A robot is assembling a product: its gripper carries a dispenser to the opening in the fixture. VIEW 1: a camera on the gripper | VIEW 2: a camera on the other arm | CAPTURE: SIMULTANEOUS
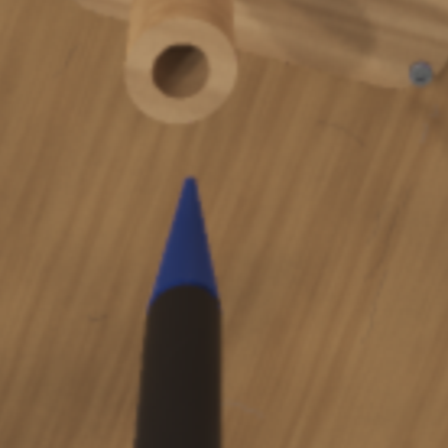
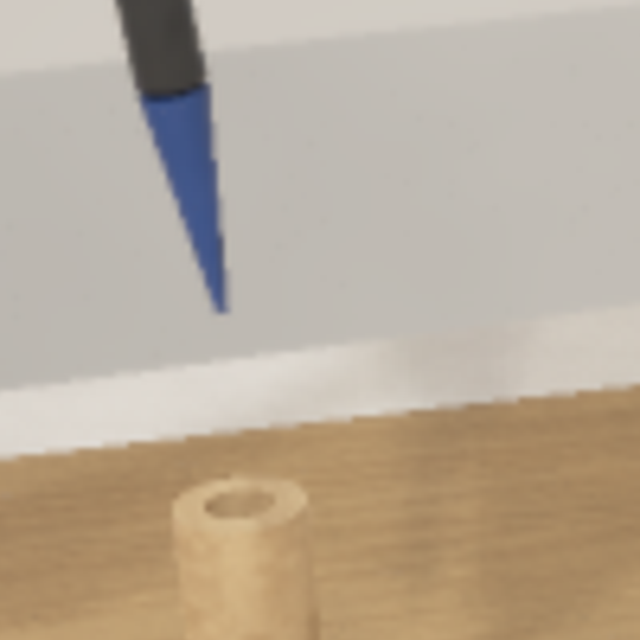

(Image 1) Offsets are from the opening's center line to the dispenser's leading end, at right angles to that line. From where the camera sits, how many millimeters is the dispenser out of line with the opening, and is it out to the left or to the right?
1.4 mm, to the right
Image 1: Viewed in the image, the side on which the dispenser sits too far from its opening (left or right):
Right
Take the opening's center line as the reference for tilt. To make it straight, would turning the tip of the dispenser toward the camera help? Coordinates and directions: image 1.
Yes
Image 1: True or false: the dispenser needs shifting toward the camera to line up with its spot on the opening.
True
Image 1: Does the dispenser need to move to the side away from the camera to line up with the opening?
No
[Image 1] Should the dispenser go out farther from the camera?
No
